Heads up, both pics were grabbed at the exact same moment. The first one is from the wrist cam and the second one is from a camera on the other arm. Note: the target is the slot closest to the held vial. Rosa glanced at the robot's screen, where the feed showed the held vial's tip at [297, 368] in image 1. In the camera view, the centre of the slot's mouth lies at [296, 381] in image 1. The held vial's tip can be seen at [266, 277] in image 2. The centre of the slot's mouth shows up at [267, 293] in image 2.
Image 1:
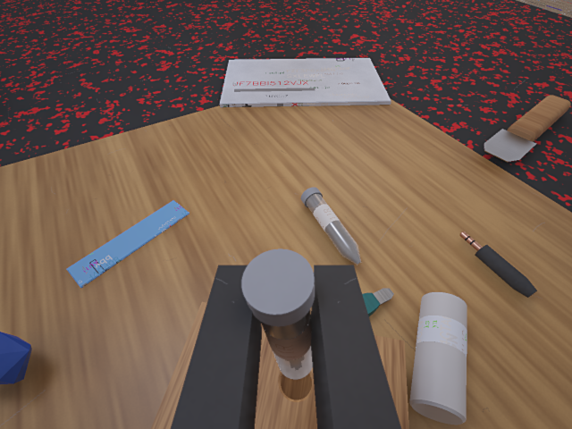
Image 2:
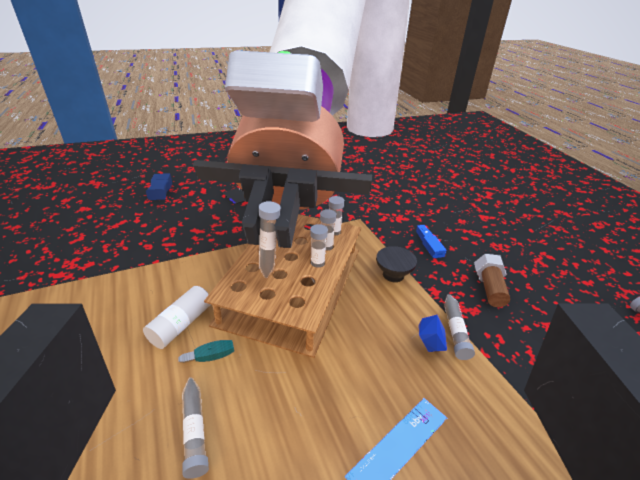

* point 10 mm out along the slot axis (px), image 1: [297, 373]
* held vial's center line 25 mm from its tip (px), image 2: [267, 249]
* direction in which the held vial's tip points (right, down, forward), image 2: [-0.12, 0.80, 0.59]
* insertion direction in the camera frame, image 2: [-0.03, 0.81, 0.59]
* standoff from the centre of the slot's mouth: 16.0 mm
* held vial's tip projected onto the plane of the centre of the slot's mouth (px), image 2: [267, 293]
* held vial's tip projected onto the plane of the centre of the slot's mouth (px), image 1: [296, 381]

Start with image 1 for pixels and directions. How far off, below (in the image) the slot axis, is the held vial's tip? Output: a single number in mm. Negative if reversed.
-0.1

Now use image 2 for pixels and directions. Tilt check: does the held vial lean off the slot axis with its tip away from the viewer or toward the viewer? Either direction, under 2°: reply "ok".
ok

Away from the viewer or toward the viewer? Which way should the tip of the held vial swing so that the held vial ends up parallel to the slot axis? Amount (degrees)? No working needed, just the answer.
toward, 1°
